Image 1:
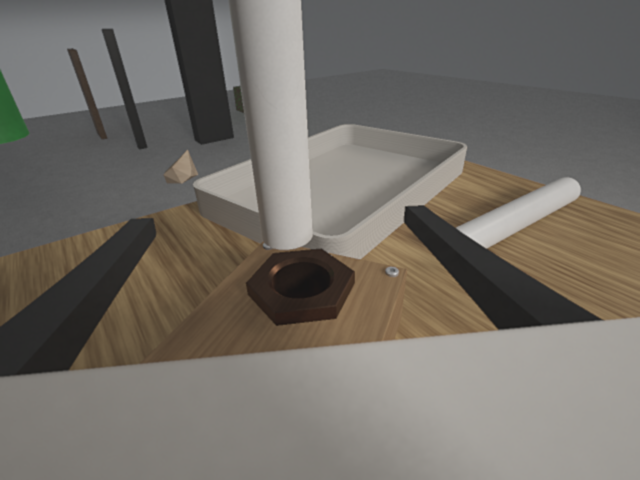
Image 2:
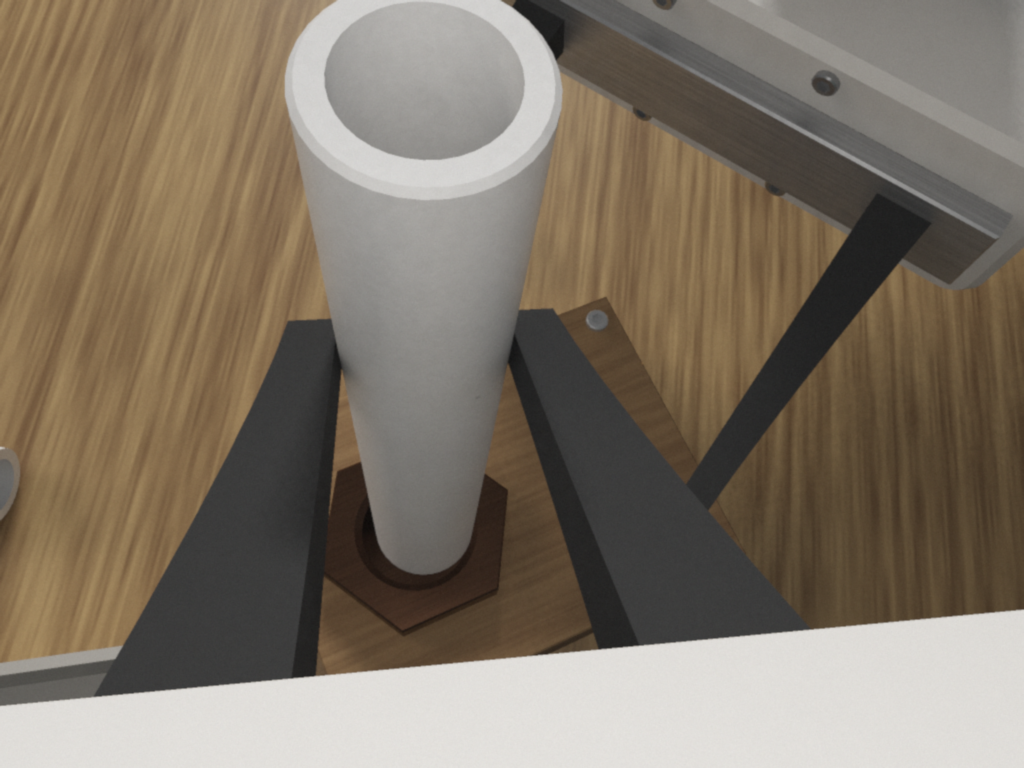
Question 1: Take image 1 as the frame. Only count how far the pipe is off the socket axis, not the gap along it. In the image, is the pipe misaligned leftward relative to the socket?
Yes
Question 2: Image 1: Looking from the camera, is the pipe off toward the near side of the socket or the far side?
Far side
